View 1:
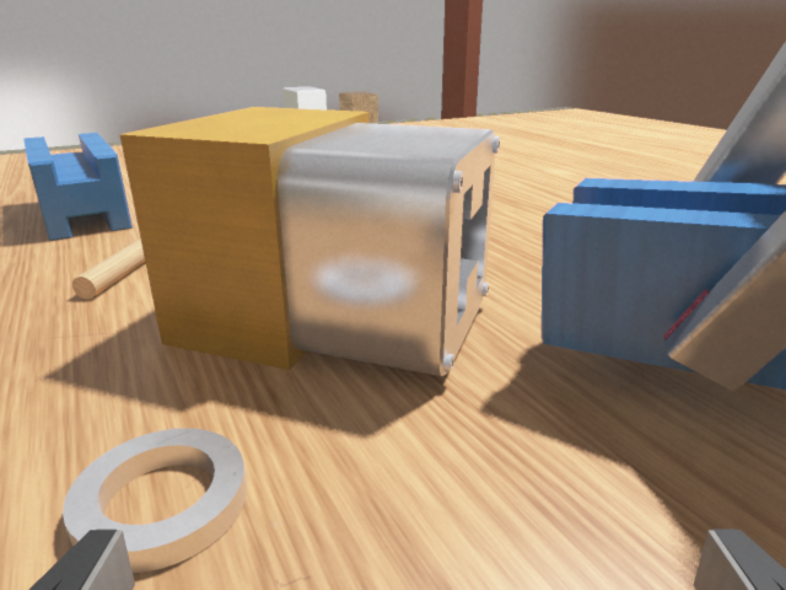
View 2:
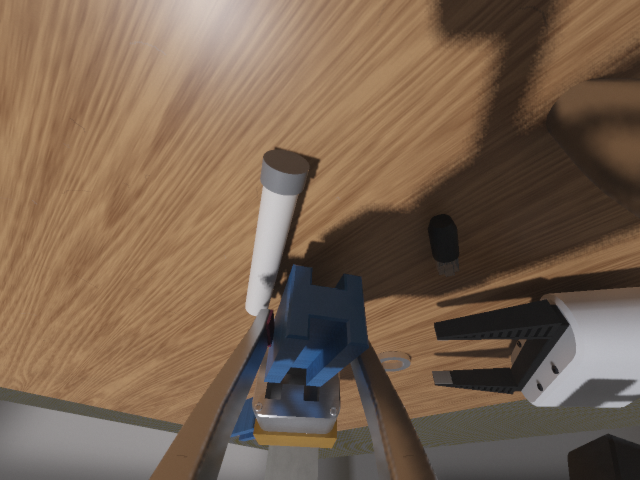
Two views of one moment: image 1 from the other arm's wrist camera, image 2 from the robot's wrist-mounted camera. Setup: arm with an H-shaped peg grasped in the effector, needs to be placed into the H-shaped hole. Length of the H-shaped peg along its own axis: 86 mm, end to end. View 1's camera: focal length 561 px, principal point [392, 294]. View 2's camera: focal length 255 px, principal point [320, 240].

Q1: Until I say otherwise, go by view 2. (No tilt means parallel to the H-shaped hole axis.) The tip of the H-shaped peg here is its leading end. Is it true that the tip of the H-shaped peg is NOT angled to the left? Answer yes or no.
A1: no

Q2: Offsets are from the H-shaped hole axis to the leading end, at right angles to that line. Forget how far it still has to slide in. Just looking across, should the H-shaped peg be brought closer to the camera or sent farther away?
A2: closer

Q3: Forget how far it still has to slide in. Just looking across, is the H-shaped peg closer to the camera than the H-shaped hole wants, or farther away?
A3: farther away

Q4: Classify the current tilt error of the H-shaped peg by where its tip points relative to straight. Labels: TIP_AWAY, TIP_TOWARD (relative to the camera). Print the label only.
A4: TIP_AWAY
